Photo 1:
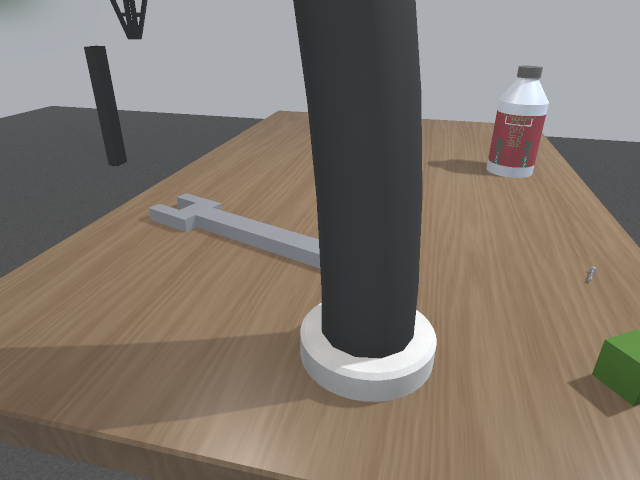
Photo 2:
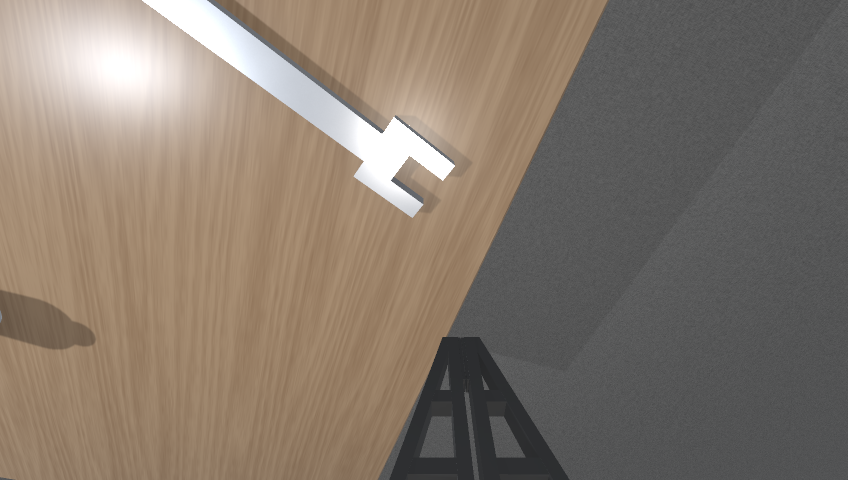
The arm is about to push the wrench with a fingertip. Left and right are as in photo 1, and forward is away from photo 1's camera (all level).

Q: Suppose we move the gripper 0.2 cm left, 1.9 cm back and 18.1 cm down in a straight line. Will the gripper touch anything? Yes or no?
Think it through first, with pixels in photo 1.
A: Path of the gripper's tip: (134, 39) to (155, 220)
Height above the table: 18.2 cm to 0.1 cm
After 17.0 cm, a finger hits the wrench at (155, 208).
Answer: Yes
